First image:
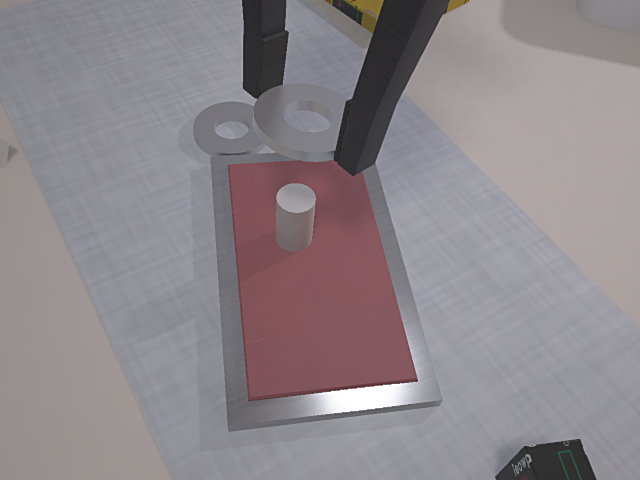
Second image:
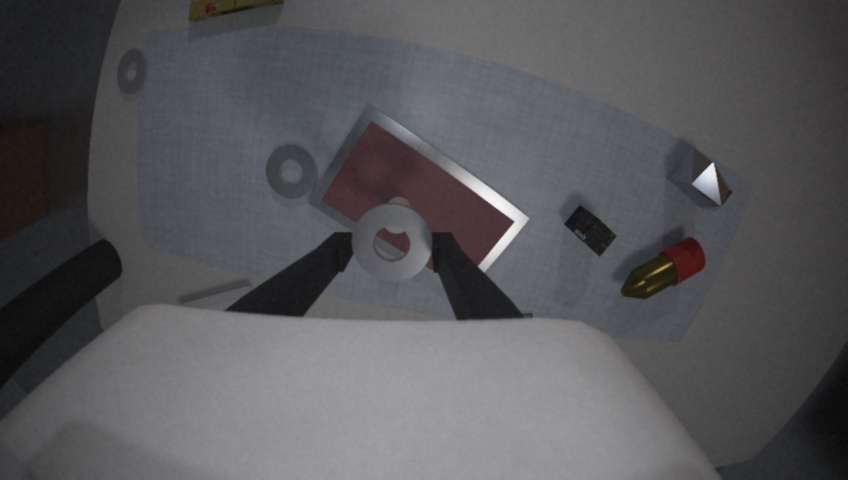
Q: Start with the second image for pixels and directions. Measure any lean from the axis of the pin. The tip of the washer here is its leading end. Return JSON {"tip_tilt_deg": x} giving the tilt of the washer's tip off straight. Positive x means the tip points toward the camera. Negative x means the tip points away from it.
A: {"tip_tilt_deg": -6}

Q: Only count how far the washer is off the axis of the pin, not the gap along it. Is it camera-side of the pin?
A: Yes.

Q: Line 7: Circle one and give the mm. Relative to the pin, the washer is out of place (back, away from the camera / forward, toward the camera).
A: Forward, toward the camera, 3 mm
